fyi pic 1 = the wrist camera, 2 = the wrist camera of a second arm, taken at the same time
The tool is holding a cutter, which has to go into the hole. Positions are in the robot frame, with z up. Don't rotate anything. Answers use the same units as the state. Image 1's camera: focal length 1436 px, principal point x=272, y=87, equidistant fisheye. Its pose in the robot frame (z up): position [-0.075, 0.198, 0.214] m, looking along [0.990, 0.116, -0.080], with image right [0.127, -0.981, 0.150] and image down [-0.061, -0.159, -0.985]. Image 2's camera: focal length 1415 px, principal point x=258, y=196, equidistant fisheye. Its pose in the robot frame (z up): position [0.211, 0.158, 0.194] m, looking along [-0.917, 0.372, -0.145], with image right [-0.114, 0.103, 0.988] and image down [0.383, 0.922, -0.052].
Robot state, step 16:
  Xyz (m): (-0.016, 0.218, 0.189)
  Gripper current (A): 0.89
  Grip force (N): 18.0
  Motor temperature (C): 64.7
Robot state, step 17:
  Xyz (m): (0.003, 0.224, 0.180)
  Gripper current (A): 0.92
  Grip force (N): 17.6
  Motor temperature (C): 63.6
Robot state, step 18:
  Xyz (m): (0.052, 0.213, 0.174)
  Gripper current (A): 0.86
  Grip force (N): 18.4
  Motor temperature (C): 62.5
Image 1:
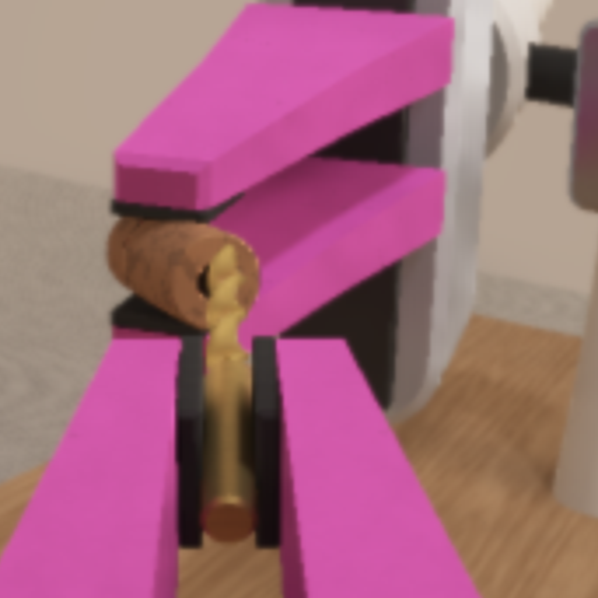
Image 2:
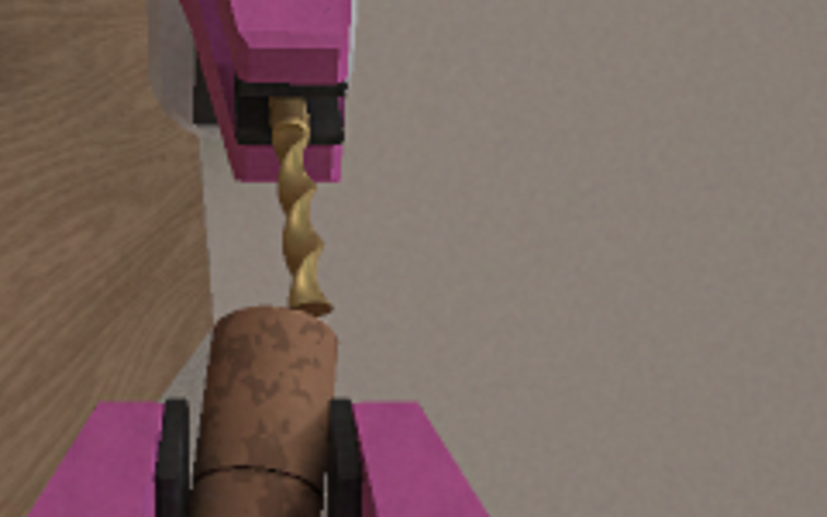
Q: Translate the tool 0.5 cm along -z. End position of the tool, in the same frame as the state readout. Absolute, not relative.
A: (0.052, 0.213, 0.169)

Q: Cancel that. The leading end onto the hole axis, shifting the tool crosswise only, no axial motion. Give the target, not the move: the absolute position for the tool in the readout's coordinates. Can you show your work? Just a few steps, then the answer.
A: Now at (0.052, 0.213, 0.174)
Move by (0.000, 0.000, -0.003)
x: 0.052 + 0.000 = 0.052
y: 0.213 + 0.000 = 0.213
z: 0.174 - 0.003 = 0.171
So: (0.052, 0.213, 0.171)

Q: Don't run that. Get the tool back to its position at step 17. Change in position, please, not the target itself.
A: (-0.049, 0.011, 0.006)
